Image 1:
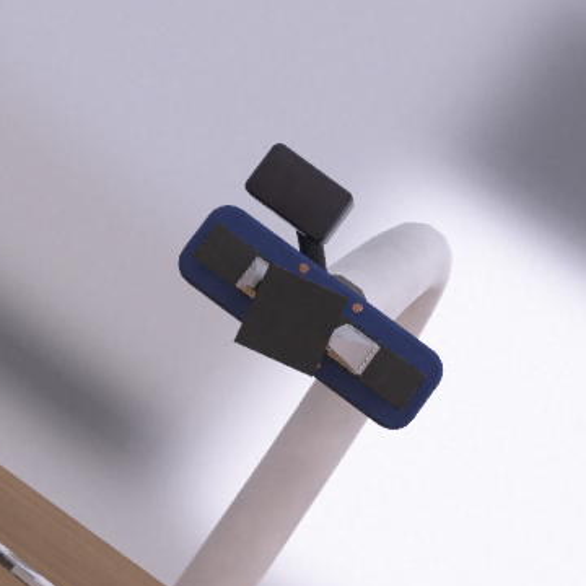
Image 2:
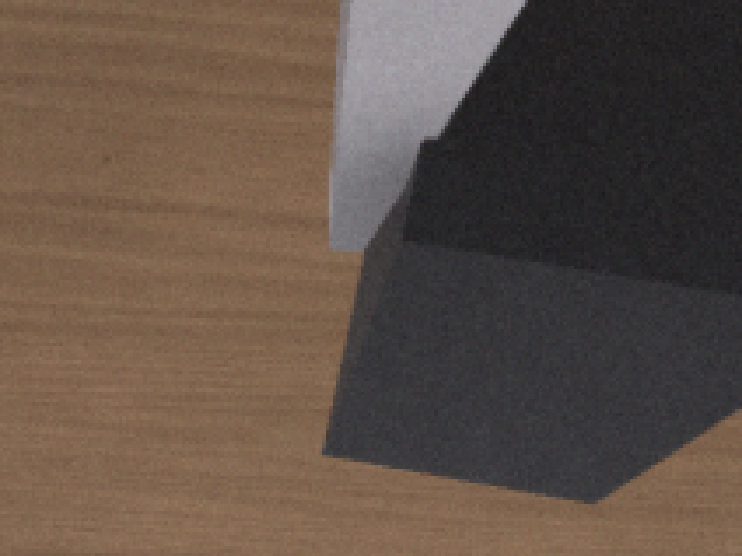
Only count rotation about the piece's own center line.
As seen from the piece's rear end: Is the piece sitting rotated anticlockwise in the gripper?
no
